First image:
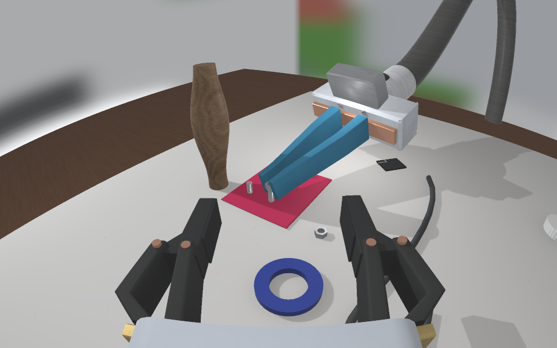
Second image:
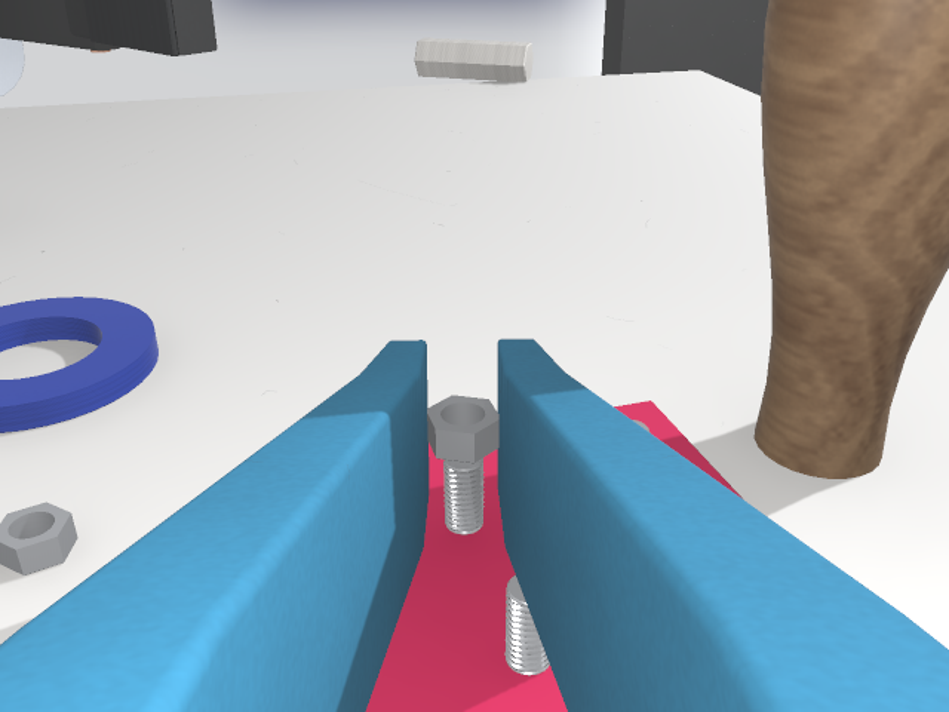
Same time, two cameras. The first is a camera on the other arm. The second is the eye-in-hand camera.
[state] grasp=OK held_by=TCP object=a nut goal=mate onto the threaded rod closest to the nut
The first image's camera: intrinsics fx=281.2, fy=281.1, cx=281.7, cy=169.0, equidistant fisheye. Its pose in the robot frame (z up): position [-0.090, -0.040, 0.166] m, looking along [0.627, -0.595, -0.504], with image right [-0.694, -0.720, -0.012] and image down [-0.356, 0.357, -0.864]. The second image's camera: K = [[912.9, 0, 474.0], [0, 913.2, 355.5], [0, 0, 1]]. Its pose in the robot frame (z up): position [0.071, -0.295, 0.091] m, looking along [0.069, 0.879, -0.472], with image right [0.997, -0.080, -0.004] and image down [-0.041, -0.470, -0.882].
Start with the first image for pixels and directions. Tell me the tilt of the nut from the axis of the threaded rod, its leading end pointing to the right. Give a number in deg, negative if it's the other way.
0
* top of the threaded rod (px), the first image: (270, 190)
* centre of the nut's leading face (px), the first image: (270, 188)
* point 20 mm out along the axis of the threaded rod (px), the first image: (270, 172)
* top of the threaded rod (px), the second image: (463, 458)
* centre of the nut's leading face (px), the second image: (463, 443)
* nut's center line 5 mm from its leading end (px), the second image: (462, 414)
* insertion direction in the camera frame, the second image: [0.00, 0.88, 0.47]
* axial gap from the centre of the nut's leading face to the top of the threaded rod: 2.5 mm
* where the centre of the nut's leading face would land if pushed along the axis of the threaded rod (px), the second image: (463, 458)
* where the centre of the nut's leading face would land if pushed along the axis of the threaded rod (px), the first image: (270, 190)
